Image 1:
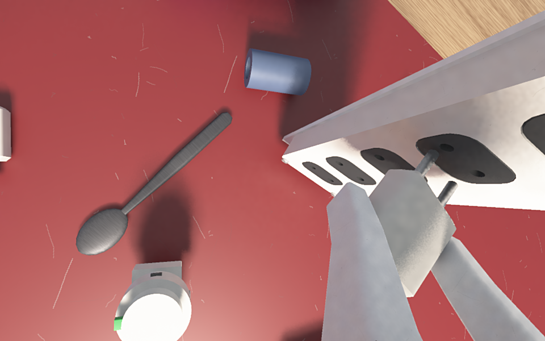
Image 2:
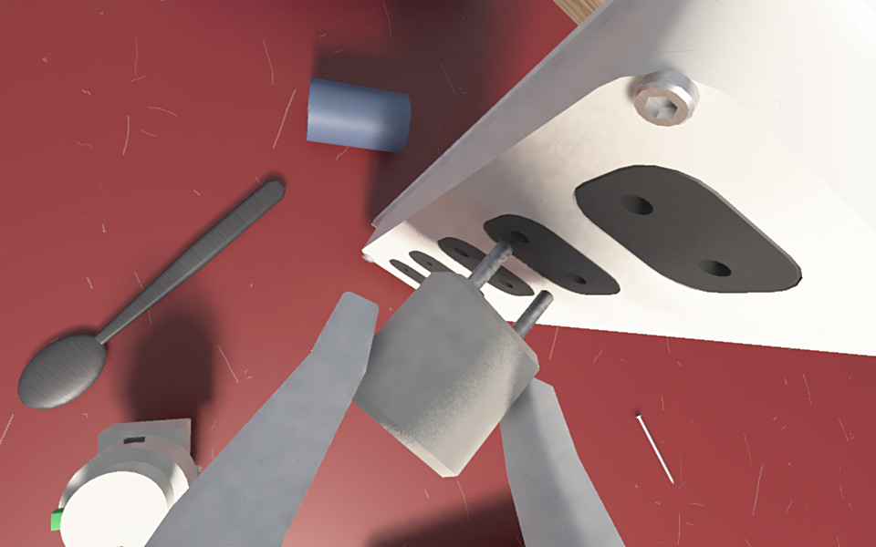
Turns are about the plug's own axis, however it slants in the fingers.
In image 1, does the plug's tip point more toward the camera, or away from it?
away
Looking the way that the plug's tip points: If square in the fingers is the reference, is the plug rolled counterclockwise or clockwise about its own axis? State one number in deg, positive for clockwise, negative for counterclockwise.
+10
